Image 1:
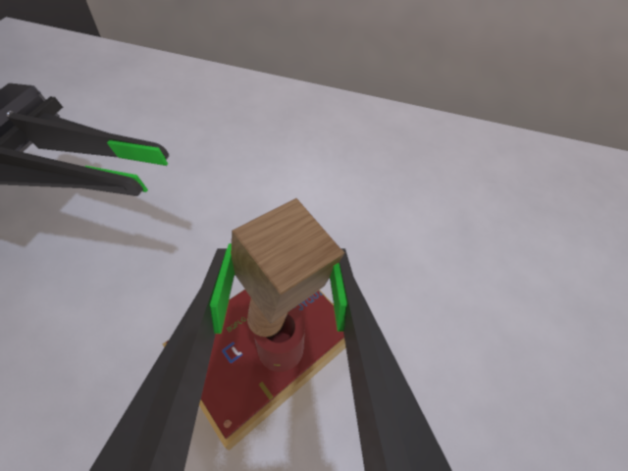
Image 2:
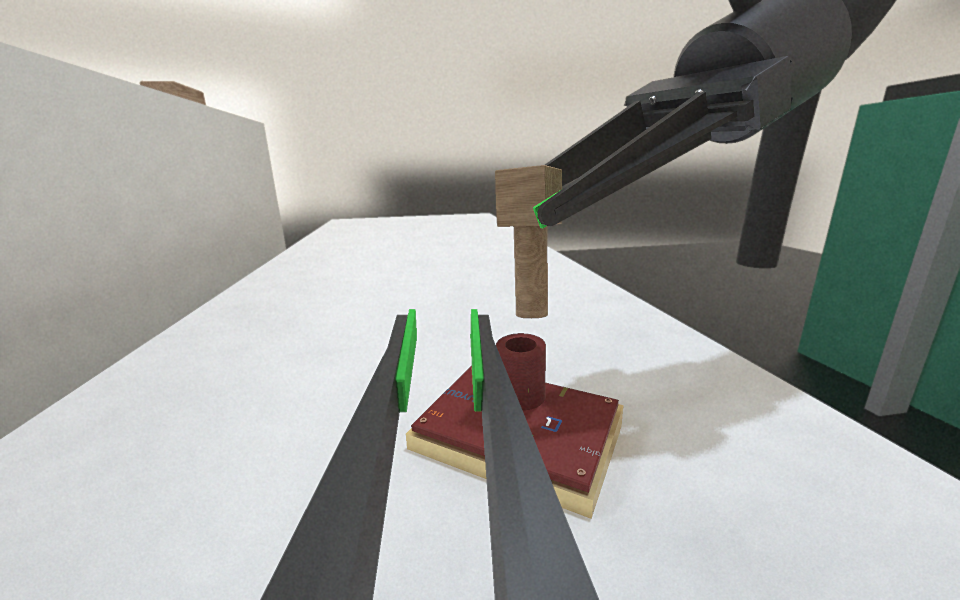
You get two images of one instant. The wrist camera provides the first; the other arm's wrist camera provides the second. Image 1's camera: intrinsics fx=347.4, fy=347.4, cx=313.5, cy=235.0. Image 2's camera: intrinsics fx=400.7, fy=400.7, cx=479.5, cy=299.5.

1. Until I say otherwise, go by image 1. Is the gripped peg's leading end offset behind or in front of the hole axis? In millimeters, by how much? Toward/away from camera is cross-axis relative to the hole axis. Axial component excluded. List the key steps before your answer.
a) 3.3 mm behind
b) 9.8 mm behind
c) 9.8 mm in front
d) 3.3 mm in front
Image 1: tip at (265, 318), hole at (279, 326)
Image 2: tip at (531, 314), hole at (520, 344)
Let g be the gap along the axis, d the offset away from image 1's camera, and s the offset to the right in image 1
s ≈ -7.2 mm
In image 1 it looks 5.0 mm out along the axis: 0.38 g + 0.93 d + 0.04 s = 5.0
In image 2 it looks 17.4 mm out along the axis: 0.88 g - 0.28 d + 0.39 s = 17.4
Solving: g = 21.9 mm, d = -3.3 mm
So: d
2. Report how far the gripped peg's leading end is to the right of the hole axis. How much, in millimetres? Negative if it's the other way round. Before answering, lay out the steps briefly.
Tip at (265, 318), hole at (279, 326)
Gap along the axis ≈ 21.9 mm
Pushed straight in, it lands at (267, 333)
Its miss has a component of 12.2 px to the left
Scale that way ≈ 1.71 px/mm
Offset = 12.2 / 1.71 = 7.1 mm
So: -7.1
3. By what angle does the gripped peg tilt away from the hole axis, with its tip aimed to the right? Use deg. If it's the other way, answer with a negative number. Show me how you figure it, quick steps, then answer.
Tip at (265, 318)
50 mm back along its center line: (277, 280)
If it were straight, that would be at (258, 270)
The difference has a component of 18.1 px to the right
At about 2.4 px/mm, that's 18.1 / 2.4 = 7.5 mm
Its tail end leans asin(7.5 / 50) = 9° that way, so its tip points to the left
So: -9
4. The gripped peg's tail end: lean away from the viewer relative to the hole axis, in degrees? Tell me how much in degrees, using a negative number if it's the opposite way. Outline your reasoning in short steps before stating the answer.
Tip at (265, 318)
50 mm back along its center line: (277, 280)
If it were straight, that would be at (258, 270)
The difference has a component of 10.7 px toward the viewer
At about 2.06 px/mm, that's 10.7 / 2.06 = 5.2 mm
Its tail end leans asin(5.2 / 50) = 6° that way, so its tip points away from the viewer
So: -6
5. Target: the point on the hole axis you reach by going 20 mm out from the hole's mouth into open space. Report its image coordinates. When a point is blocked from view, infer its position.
(278, 312)
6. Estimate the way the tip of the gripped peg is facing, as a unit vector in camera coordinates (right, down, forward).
[-0.22, 0.52, 0.82]
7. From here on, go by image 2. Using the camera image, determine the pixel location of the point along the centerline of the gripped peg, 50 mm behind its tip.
(530, 228)
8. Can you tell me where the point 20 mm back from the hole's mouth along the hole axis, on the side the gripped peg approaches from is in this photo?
(520, 315)
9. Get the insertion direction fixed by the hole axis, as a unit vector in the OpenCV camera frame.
[0.05, 0.93, 0.38]
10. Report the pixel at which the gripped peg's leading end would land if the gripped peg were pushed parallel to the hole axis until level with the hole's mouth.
(532, 347)
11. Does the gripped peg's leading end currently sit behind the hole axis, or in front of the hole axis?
In front
